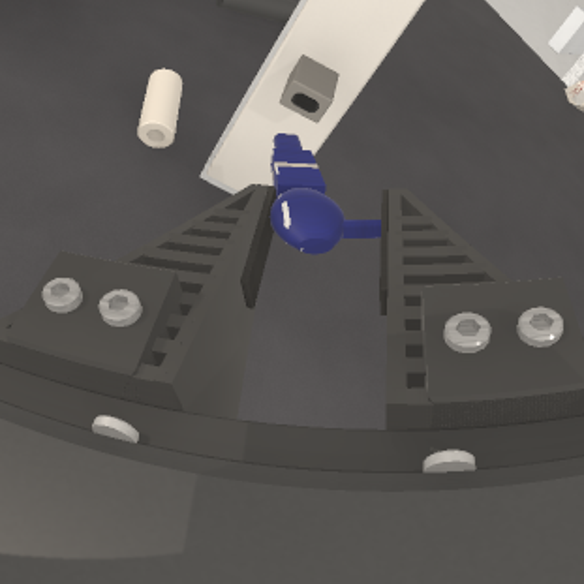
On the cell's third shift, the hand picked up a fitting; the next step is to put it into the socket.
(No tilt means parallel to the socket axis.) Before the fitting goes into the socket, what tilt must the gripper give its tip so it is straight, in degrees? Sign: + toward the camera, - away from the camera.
+15°
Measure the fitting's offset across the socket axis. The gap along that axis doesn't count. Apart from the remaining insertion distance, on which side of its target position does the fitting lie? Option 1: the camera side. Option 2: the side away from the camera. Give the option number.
2
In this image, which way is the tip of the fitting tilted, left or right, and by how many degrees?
Left, 15 degrees
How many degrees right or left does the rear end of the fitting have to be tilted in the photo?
15° left.
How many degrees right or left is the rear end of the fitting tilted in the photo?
15° right.
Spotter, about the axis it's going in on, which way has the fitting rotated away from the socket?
Counterclockwise
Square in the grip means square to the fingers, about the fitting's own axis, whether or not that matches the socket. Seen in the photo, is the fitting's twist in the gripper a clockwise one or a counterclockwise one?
It's a clockwise twist.
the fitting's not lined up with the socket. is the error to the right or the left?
to the left
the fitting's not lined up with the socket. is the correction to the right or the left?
to the right
